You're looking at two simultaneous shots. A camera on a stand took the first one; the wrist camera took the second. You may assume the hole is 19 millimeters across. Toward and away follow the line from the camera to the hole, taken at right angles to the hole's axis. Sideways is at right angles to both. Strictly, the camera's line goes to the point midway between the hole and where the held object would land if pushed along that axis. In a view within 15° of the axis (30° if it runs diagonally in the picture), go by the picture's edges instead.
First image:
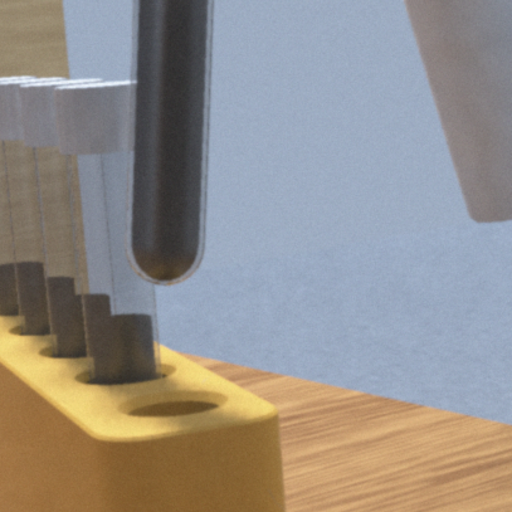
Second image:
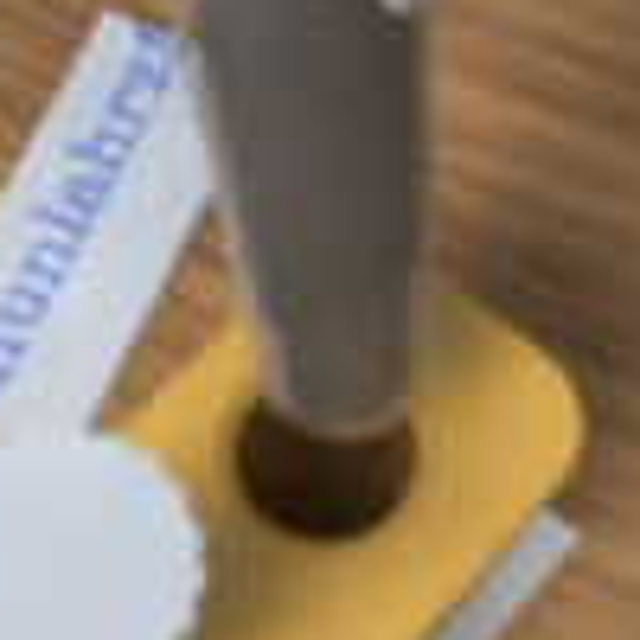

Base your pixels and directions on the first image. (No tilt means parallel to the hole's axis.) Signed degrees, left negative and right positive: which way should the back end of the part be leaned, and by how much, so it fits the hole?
-7°

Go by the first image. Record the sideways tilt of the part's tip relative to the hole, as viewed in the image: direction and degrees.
Left, 7°

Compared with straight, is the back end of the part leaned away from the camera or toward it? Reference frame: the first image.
Away from the camera

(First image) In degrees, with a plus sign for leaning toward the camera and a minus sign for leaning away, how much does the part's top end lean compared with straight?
-5°

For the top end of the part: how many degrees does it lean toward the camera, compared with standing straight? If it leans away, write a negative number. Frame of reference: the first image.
-5°
